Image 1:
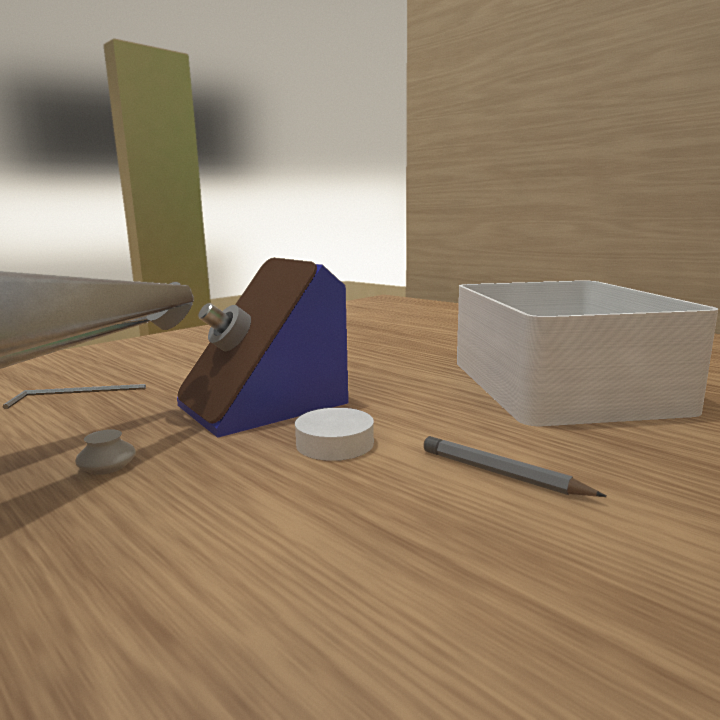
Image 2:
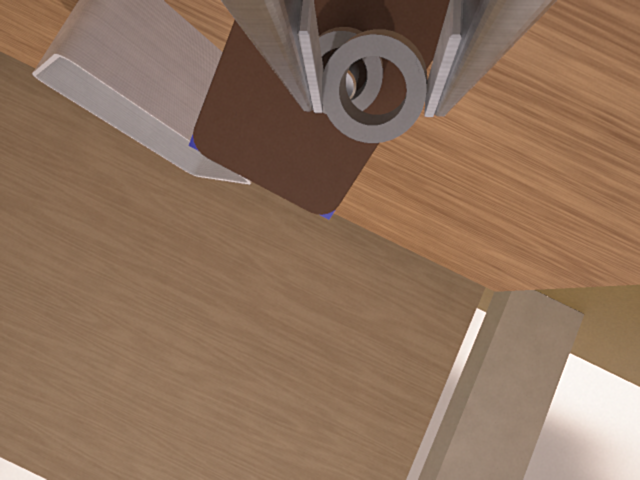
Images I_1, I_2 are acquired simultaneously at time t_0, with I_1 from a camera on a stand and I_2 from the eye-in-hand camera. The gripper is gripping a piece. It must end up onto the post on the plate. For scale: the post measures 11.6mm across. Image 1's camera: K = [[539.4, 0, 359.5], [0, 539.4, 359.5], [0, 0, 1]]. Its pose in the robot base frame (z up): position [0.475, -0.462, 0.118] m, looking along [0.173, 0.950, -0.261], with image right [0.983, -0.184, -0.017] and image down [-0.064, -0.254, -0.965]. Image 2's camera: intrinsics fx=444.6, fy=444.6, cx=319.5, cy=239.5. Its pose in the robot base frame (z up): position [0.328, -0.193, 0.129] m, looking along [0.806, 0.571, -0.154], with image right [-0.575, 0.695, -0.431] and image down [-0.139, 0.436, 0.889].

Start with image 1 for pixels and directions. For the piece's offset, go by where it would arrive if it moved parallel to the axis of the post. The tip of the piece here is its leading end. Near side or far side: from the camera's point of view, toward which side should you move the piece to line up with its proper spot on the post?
Near side

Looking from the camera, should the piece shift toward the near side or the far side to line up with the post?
Near side

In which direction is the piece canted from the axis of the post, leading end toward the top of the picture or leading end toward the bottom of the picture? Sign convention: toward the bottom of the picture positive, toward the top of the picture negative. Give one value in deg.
3

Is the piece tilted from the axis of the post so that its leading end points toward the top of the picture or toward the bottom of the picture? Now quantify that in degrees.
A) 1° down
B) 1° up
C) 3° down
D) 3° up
C

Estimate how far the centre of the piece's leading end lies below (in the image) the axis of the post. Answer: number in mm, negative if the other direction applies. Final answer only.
9.7

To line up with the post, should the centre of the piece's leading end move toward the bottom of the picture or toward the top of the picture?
up

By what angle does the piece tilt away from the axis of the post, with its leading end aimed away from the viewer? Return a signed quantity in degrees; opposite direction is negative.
5

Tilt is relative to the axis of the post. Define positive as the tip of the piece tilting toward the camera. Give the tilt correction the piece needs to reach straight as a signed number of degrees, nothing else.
5
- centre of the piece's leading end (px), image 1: (176, 311)
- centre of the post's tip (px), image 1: (204, 310)
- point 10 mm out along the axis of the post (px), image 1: (190, 300)
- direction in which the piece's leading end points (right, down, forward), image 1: [0.54, 0.52, 0.66]
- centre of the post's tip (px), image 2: (337, 86)
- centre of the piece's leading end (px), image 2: (377, 83)
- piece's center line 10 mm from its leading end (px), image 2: (372, 91)
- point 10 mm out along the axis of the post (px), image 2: (334, 95)
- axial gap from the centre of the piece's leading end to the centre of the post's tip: 10.1 mm
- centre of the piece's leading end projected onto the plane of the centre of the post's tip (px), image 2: (377, 75)
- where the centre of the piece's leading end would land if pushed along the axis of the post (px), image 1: (190, 320)
